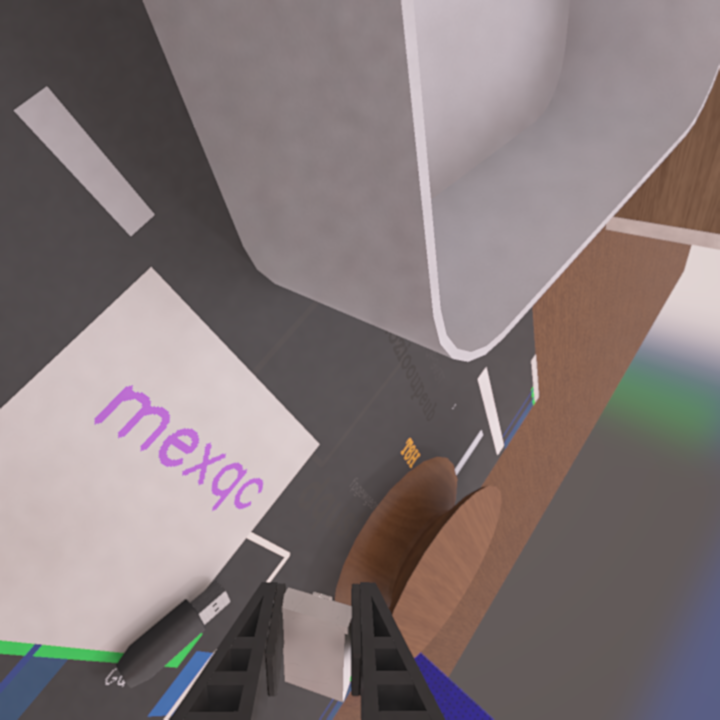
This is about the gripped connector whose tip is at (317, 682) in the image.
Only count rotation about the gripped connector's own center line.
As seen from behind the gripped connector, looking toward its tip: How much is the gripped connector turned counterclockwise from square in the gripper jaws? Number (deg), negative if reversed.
-19
